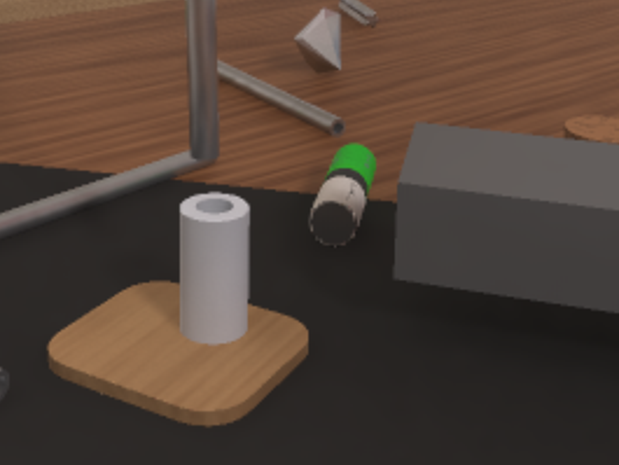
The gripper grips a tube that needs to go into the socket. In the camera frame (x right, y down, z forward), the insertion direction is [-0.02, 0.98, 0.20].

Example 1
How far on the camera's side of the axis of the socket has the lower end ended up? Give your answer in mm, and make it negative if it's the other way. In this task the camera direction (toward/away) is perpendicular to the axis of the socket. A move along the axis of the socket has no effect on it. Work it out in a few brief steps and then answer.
Lower end at (205, 155), socket at (214, 205)
Gap along the axis ≈ 8.9 mm
Pushed straight in, it lands at (204, 189)
Its miss has a component of 16.0 px away from the camera
Scale that way ≈ 1.61 px/mm
Offset = 16.0 / 1.61 = 9.9 mm
=> -9.9

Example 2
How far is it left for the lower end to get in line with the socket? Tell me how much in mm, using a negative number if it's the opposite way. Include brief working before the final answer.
Lower end at (205, 155), socket at (214, 205)
Gap along the axis ≈ 8.9 mm
Pushed straight in, it lands at (204, 189)
Its miss has a component of 9.9 px left
Scale that way ≈ 4.18 px/mm
Offset = 9.9 / 4.18 = 2.4 mm
=> -2.4
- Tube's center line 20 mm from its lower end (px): (202, 75)
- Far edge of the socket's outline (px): (214, 198)
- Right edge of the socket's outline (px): (233, 205)
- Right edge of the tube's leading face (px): (220, 154)
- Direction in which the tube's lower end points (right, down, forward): [0.02, 0.99, 0.17]
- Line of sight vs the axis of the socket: 67°
